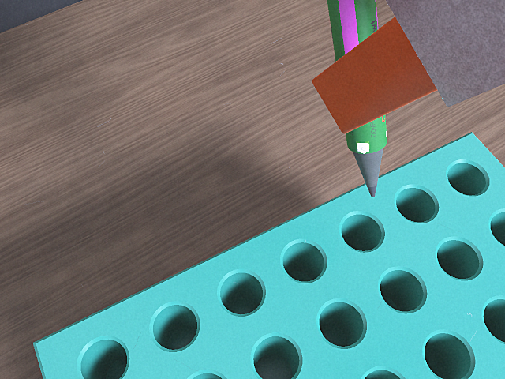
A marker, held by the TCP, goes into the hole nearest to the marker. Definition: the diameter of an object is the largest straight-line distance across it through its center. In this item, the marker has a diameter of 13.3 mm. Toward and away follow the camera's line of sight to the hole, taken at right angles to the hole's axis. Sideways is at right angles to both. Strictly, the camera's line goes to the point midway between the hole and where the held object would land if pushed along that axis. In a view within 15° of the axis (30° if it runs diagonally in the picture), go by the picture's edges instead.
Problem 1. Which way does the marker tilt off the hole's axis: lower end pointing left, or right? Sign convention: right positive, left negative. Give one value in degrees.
23

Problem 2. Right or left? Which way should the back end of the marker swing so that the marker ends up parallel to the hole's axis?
Right

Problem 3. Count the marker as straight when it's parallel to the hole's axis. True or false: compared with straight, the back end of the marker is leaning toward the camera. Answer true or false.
false

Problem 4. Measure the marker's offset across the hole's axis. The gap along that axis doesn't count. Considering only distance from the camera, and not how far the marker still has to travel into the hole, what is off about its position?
It is too far from the camera

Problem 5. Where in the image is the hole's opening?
[361, 231]

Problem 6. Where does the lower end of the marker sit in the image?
[373, 196]

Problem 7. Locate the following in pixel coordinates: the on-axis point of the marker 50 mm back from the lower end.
[359, 70]

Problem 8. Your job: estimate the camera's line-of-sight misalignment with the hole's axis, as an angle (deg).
28°

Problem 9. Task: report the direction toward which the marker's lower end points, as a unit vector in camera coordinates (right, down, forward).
[0.23, 0.78, 0.58]

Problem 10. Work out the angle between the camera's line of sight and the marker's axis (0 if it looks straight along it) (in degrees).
51°

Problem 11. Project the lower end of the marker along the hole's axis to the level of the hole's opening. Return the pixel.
[358, 227]
